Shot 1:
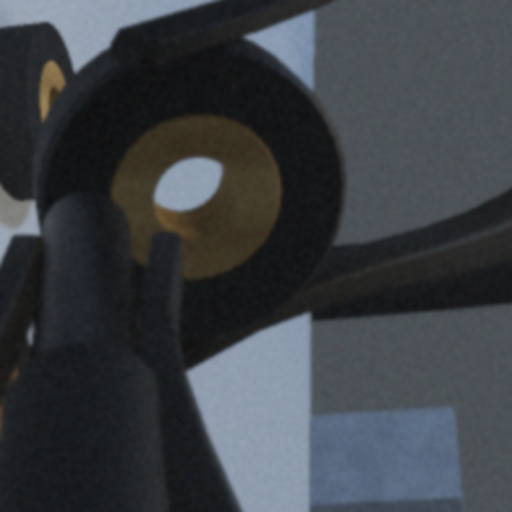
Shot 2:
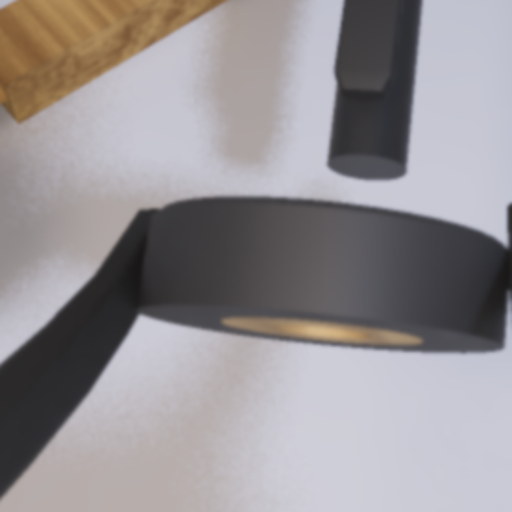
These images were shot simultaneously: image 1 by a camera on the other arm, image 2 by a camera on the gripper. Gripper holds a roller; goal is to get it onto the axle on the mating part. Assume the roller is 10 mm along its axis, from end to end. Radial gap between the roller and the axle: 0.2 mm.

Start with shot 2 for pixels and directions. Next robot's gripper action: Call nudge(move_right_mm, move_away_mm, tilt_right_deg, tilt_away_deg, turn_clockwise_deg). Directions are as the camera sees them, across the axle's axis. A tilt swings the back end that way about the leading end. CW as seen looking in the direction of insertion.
nudge(2.7, 12.4, 0, -6, 0)
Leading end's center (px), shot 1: (196, 198)
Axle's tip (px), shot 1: (86, 233)
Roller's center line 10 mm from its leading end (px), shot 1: (182, 172)
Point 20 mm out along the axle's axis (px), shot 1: (87, 172)
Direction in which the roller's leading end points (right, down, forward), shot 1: [0.20, 0.24, -0.95]
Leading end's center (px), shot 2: (334, 233)
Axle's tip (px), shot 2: (366, 168)
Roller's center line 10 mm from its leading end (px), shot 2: (323, 331)
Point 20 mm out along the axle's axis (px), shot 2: (348, 339)
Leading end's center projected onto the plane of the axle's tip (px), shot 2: (346, 129)
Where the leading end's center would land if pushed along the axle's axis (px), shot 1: (204, 235)
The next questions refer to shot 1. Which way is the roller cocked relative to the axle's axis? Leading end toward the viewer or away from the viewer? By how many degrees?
Toward, 0.7 degrees
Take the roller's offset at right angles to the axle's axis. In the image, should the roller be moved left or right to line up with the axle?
Left
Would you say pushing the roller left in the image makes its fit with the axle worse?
No
